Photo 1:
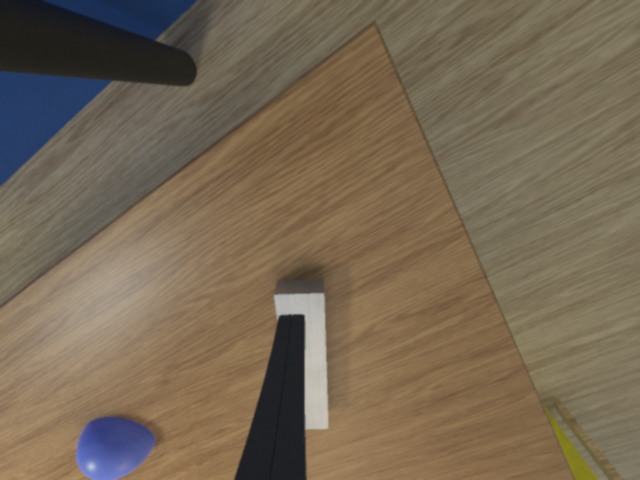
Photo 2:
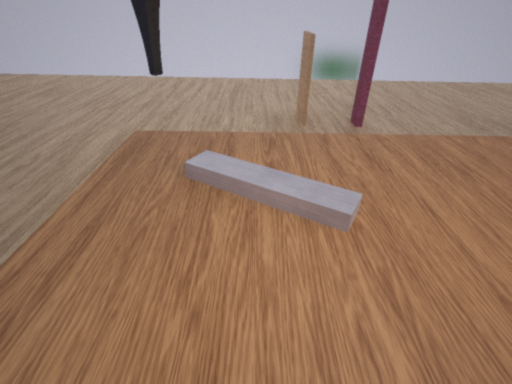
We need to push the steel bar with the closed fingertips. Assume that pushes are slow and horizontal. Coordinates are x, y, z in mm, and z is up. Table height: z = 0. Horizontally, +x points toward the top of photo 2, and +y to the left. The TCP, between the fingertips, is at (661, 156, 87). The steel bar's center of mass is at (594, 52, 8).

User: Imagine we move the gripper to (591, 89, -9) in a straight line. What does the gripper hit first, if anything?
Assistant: The steel bar
